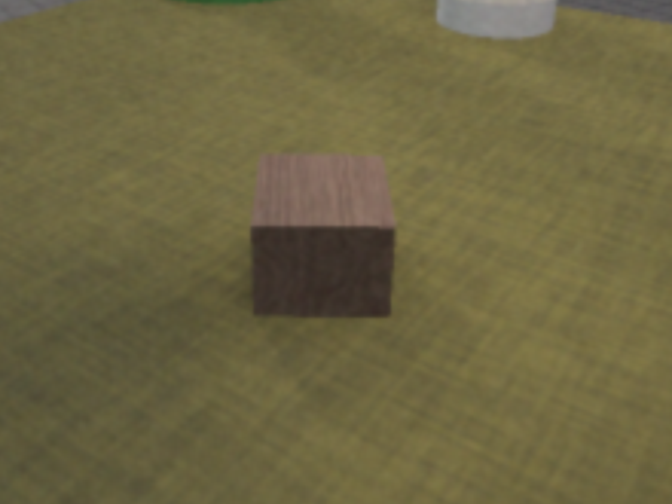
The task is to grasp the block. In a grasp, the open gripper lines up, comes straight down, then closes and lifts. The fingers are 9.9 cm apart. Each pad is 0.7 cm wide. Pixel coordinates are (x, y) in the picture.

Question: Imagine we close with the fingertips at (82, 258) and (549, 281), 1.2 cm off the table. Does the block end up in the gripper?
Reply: Yes
